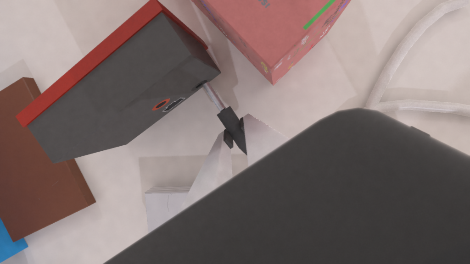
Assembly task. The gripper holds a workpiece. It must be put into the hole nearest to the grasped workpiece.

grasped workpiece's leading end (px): (204, 82)
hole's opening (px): (199, 85)
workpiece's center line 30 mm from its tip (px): (235, 128)
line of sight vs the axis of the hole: 78°
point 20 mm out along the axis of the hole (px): (220, 115)
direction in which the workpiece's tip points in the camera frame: [-0.56, -0.83, -0.06]
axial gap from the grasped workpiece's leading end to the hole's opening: 0.8 mm
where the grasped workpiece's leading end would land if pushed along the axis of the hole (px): (204, 81)
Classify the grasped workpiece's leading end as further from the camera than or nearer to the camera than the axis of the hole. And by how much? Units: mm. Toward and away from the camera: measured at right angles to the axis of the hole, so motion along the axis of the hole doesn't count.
Unclear from this view: somewhere between 4.0 mm nearer and 7.0 mm further. A closer look or another angle would help.
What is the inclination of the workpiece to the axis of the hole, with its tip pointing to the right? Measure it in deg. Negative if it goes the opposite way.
1
